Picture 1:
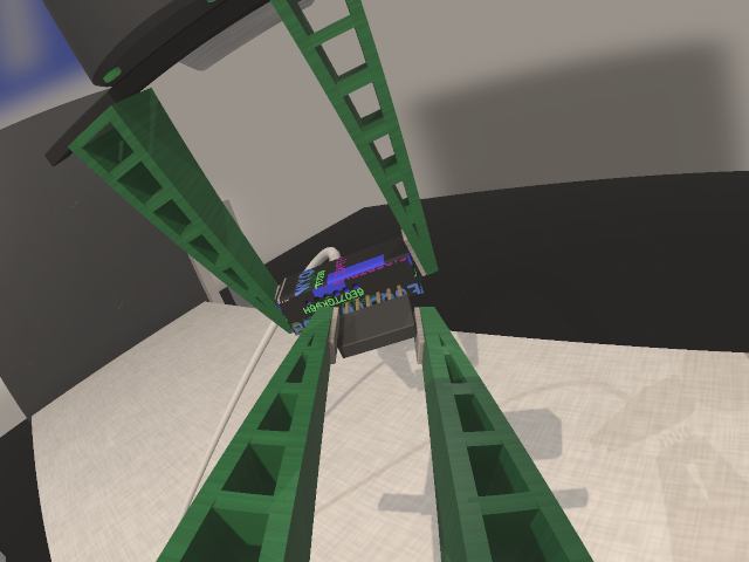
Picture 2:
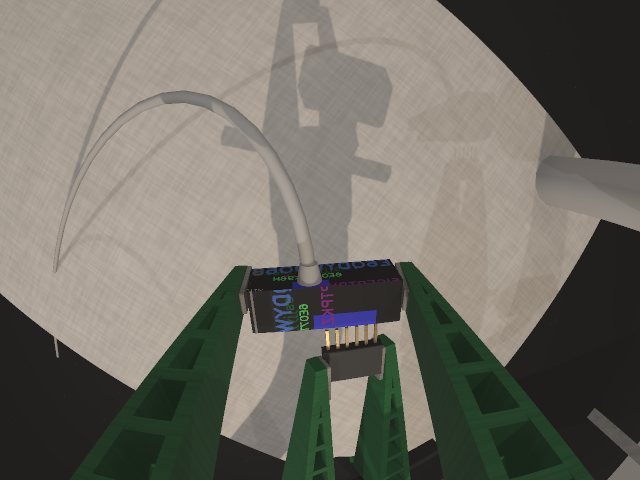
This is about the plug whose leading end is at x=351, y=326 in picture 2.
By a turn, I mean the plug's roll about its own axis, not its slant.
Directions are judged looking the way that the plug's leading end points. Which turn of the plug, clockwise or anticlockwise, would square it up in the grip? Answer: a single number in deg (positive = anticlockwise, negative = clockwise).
-19
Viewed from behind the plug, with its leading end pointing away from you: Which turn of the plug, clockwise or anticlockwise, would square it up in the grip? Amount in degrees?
Clockwise, 19°
